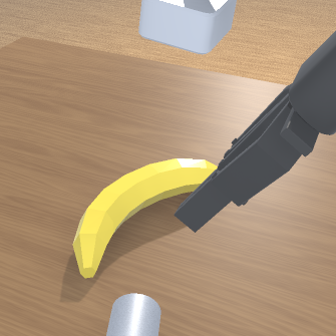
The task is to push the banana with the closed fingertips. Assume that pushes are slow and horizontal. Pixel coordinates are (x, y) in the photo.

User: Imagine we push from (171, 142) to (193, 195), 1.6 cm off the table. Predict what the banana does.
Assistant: It slides, and turns clockwise by about 35° (seen from above).
